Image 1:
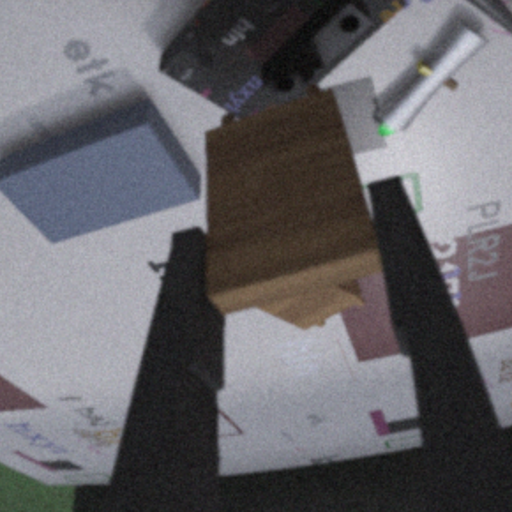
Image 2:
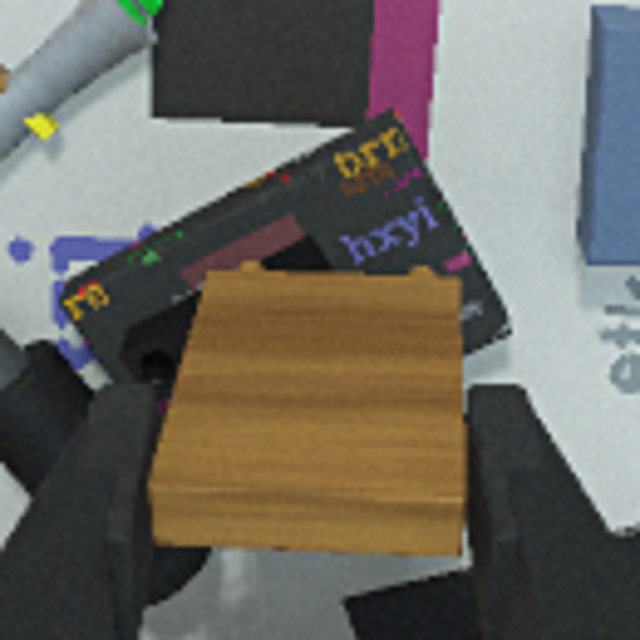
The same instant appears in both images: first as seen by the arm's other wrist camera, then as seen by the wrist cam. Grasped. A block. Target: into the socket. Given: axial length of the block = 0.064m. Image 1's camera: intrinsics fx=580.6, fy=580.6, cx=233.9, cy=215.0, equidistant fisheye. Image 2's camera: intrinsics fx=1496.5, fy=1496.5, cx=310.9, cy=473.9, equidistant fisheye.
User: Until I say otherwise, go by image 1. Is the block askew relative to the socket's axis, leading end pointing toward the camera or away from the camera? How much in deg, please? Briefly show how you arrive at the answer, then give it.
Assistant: If it were straight, the block would be seen about 38° from end-on
It's seen about 36° from end-on
Its back end leans 38 - 36 = 2° toward the camera, so its leading end points away from the camera
Final answer: away, 2°
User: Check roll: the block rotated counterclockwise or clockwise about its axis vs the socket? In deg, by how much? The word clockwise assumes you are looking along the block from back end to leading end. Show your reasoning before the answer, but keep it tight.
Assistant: Across its leading end, its midline runs from [221, 120] to [320, 86]
Matched to the socket, that would run from [237, 136] to [305, 68]
So it's rolled about 29° clockwise
Final answer: clockwise, 29°
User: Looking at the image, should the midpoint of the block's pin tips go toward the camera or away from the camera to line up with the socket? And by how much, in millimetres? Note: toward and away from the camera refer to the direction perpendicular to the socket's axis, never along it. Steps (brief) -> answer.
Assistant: Image 1: leading end at [270, 103], socket at [316, 55]
Image 2: leading end at [336, 274], socket at [226, 331]
Let g be the gap along the axis, d the offset away from image 1's camera, and s the offset to the right in image 1
s ≈ -14.9 mm
In image 1 it looks 10.7 mm out along the axis: 0.56 g + 0.82 d + 0.07 s = 10.7
In image 2 it looks -11.6 mm out along the axis: 0.46 g - 0.89 d - 0.01 s = -11.6
Solving: g = 0.9 mm, d = 13.7 mm
Final answer: toward, 13.7 mm
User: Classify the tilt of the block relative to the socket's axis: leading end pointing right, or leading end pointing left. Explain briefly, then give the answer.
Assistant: Leading end at [270, 103]
50 mm back along its center line: [289, 233]
If it were straight, that would be at [283, 240]
The difference has a component of 7.8 px right
At about 4.41 px/mm, that's 7.8 / 4.41 = 1.8 mm
Its back end leans asin(1.8 / 50) = 2° that way, so its leading end points left
Final answer: left
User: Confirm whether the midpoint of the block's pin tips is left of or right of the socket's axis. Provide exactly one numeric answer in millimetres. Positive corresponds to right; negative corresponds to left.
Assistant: -14.9
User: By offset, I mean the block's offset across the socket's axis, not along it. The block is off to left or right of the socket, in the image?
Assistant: Left
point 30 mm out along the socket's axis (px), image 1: [331, 125]
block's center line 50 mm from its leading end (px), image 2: [313, 455]
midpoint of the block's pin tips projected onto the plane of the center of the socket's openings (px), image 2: [336, 271]
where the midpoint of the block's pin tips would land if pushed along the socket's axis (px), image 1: [270, 101]
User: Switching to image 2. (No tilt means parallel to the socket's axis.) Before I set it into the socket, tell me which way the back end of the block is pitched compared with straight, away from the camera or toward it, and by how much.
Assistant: Away from the camera by 2°
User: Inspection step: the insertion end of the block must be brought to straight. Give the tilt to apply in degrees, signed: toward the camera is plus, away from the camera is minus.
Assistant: -2°
